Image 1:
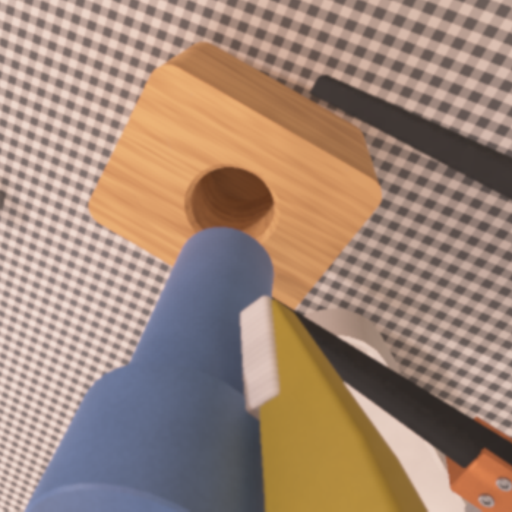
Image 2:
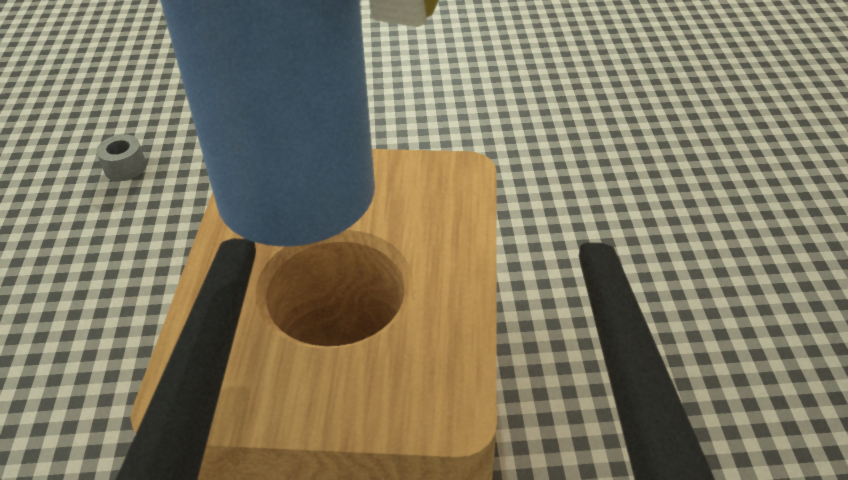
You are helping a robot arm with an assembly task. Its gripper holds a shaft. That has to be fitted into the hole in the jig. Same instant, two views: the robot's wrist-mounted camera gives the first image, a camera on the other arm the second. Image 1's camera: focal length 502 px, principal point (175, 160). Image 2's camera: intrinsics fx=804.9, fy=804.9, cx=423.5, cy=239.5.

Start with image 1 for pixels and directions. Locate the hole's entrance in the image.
(231, 208)

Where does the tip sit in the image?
(225, 267)

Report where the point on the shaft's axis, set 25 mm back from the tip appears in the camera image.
(211, 318)

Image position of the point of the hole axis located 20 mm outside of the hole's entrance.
(222, 235)

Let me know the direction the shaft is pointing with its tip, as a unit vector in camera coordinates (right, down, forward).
[0.24, -0.34, 0.91]

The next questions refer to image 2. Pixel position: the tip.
(297, 198)

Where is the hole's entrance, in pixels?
(334, 284)

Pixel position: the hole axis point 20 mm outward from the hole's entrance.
(324, 218)

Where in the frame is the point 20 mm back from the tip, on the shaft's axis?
(282, 110)

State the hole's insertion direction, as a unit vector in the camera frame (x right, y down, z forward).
[0.02, 0.70, 0.71]

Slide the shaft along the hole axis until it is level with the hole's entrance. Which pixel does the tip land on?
(315, 301)

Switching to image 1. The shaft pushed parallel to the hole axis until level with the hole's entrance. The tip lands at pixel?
(238, 222)

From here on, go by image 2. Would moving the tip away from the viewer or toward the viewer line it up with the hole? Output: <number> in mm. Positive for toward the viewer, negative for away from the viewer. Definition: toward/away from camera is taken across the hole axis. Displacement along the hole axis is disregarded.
-4

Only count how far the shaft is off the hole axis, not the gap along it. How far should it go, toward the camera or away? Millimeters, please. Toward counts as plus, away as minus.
-4 mm

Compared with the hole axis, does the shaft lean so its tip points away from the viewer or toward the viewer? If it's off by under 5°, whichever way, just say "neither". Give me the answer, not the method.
neither

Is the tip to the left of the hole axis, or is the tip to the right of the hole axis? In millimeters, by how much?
5 mm left

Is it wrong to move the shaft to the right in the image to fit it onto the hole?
No

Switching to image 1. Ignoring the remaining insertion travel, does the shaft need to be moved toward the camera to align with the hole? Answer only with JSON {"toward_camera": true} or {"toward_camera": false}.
{"toward_camera": true}

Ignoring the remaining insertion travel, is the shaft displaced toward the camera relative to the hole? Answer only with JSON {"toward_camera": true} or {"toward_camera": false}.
{"toward_camera": false}
